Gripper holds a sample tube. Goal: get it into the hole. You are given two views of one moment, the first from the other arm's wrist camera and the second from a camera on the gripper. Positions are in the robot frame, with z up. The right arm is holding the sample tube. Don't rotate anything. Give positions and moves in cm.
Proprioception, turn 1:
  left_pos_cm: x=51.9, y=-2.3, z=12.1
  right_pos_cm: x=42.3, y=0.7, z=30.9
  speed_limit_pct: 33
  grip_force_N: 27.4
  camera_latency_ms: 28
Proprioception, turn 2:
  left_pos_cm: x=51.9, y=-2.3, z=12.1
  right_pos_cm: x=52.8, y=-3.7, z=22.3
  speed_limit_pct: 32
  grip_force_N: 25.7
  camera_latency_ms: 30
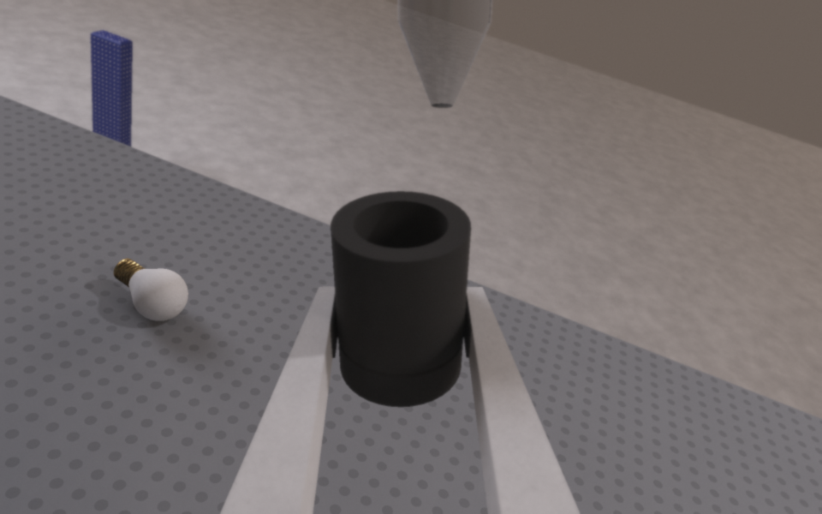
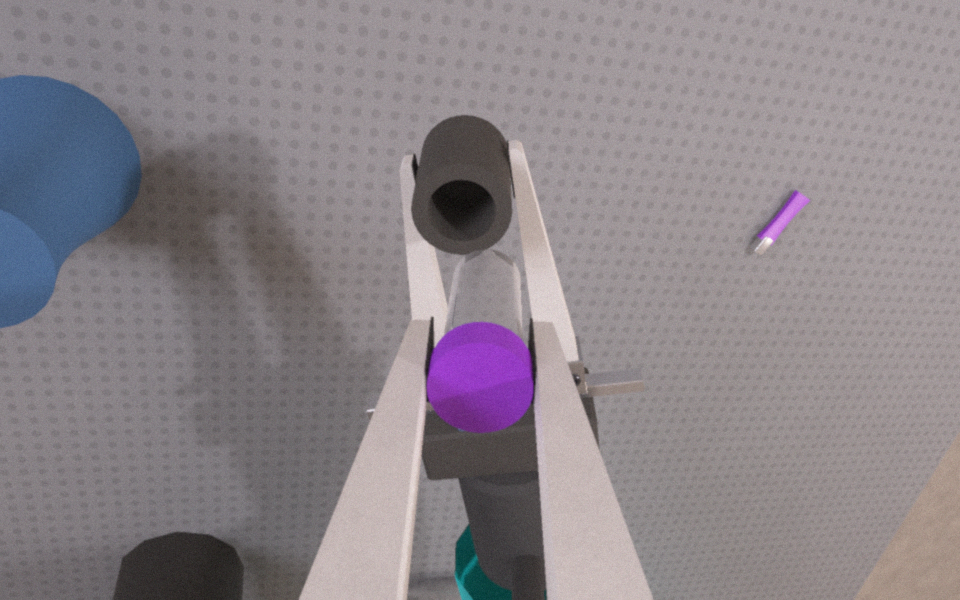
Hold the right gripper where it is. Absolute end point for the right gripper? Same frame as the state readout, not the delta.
x=52.8, y=-3.7, z=22.3
